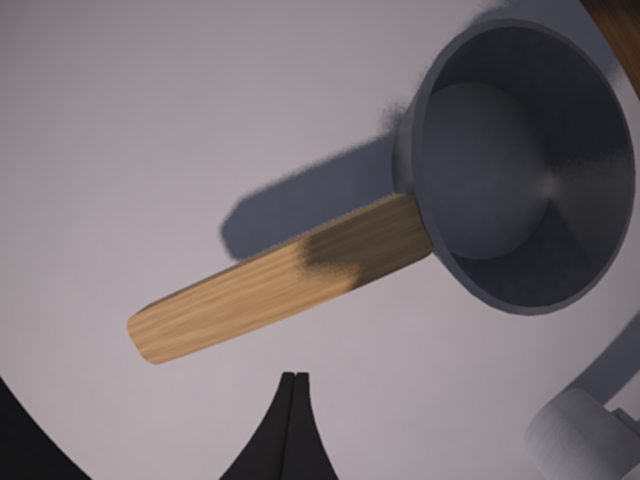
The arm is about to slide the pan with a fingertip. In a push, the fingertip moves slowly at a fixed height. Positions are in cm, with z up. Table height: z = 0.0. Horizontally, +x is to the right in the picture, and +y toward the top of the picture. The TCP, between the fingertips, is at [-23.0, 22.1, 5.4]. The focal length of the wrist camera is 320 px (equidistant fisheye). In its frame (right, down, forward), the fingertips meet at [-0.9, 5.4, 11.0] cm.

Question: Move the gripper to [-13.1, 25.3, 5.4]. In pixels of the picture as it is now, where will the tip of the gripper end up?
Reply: [545, 296]

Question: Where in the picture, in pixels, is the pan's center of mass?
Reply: [491, 174]

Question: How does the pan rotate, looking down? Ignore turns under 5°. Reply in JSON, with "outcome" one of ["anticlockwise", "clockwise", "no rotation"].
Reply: {"outcome": "anticlockwise"}
